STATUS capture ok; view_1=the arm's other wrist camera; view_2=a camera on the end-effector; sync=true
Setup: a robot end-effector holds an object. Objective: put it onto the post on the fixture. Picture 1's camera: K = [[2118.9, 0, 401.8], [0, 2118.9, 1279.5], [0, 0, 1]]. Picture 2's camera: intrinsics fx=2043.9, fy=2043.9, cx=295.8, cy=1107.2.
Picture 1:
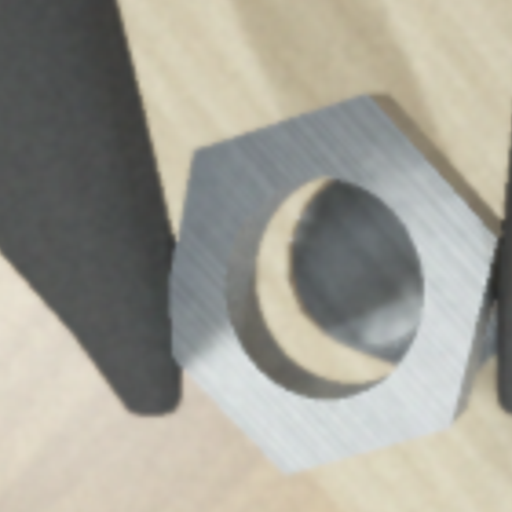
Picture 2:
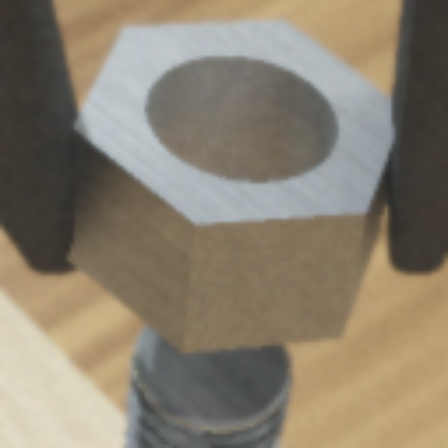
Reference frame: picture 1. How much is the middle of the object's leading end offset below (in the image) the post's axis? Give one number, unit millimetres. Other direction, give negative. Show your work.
Leading end at (350, 280), post at (368, 259)
Gap along the axis ≈ 8.4 mm
Pushed straight on, it lands at (369, 291)
Its miss has a component of 32.4 px down in the image
Scale that way ≈ 15.83 px/mm
Offset = 32.4 / 15.83 = 2.0 mm
Answer: 2.0
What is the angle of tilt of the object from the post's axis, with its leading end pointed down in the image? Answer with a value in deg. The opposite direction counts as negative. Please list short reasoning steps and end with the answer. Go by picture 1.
Leading end at (350, 280)
10 mm back along its center line: (324, 291)
If it were straight, that would be at (324, 265)
The difference has a component of 26.3 px down in the image
At about 17.81 px/mm, that's 26.3 / 17.81 = 1.5 mm
Its rear end leans asin(1.5 / 10) = 9° that way, so its leading end points up in the image
Answer: -9
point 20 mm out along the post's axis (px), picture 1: (319, 225)
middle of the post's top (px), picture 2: (213, 359)
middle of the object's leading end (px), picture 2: (225, 251)
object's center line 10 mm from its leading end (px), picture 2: (242, 120)
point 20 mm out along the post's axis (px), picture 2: (244, 142)
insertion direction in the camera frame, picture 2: [-0.13, 0.34, 0.93]
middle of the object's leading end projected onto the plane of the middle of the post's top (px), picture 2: (213, 337)
